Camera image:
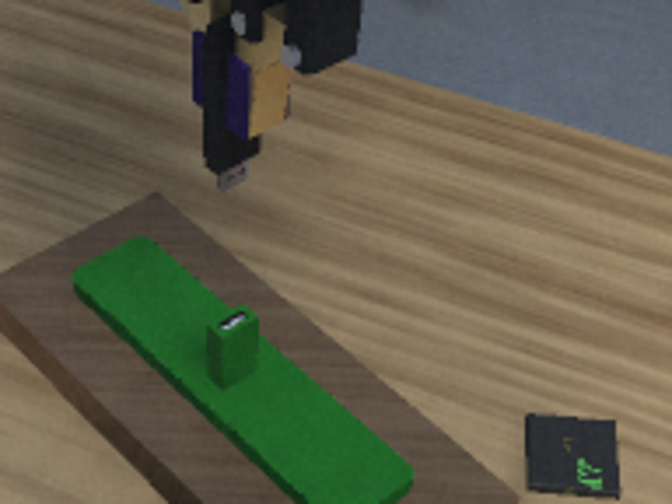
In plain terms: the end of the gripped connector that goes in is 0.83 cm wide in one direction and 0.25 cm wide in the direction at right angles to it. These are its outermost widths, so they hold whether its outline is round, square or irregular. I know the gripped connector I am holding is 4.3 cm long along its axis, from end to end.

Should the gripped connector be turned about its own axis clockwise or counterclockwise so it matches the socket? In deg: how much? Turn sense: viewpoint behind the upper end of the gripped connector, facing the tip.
Unclear from this view: probably between 15.0 deg clockwise and 21.0 deg counterclockwise. A closer look or another angle would help.

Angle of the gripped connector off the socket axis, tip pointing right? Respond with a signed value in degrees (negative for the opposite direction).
0.0

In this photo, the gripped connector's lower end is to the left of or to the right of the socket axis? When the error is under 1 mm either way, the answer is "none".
none

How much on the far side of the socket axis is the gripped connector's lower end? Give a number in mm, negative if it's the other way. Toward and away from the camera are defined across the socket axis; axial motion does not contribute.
0.0

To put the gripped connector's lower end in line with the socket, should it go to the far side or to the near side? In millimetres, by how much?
0.0 mm

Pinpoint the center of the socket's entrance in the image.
(232, 320)

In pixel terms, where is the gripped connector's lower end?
(232, 183)

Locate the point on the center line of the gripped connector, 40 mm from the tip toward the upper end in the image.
(232, 30)

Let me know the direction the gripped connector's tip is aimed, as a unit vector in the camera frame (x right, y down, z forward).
[0.02, 0.61, 0.79]

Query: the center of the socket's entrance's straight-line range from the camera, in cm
34.9 cm

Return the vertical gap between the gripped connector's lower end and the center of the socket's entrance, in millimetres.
44.4 mm

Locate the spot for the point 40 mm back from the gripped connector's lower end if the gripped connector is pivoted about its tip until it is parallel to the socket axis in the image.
(232, 30)

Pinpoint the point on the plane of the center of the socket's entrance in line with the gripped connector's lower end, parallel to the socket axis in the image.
(232, 320)

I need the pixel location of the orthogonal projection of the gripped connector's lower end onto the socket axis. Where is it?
(232, 183)
